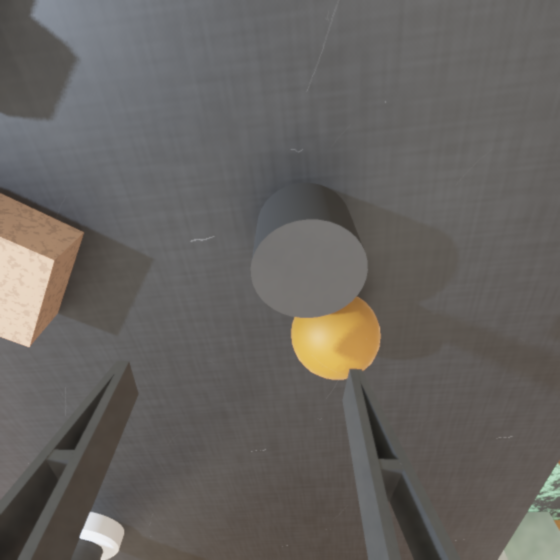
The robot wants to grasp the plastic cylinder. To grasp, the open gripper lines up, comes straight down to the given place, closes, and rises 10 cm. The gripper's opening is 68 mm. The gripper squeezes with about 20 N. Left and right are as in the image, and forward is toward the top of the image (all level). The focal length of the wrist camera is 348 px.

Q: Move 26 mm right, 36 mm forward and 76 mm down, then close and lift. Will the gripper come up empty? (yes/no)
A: yes
